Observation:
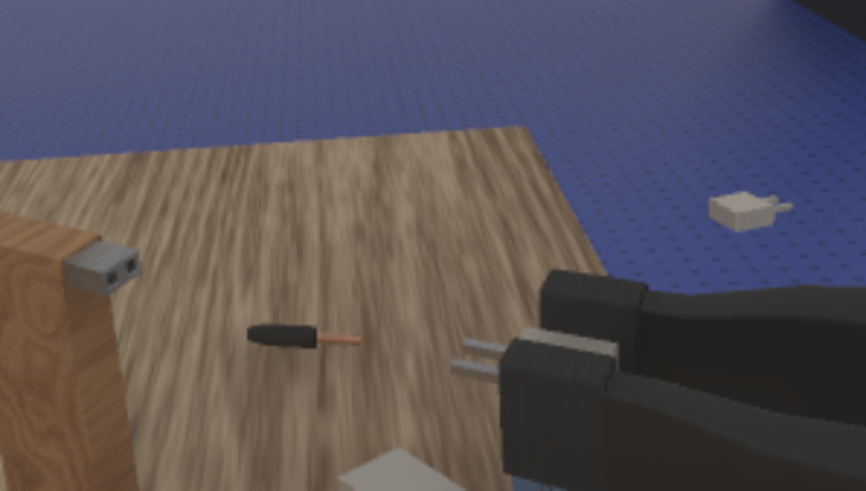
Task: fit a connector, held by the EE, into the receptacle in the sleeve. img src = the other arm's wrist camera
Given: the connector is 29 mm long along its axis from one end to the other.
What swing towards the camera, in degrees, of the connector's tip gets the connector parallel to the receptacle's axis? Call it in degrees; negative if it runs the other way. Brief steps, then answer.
If it were straight, the connector would be seen about 69° from end-on
It's seen about 74° from end-on
Its back end leans 74 - 69 = 5° further from the camera, so its tip points nearer to the camera
Answer: -5
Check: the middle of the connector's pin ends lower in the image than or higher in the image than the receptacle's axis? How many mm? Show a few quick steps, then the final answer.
Tip at [458, 355], receptacle at [122, 272]
Gap along the axis ≈ 89.7 mm
Pushed straight in, it lands at [125, 272]
Its miss has a component of 1.0 px toward the top of the picture
Scale that way ≈ 3.8 px/mm
Offset = 1.0 / 3.8 = 0.3 mm
Answer: higher, 0.3 mm
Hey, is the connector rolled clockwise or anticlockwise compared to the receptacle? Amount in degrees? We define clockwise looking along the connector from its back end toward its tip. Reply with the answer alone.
anticlockwise, 3 deg
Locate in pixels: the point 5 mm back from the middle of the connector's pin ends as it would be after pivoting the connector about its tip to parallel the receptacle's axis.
[482, 361]
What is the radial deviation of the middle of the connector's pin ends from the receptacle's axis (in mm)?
1.1 mm
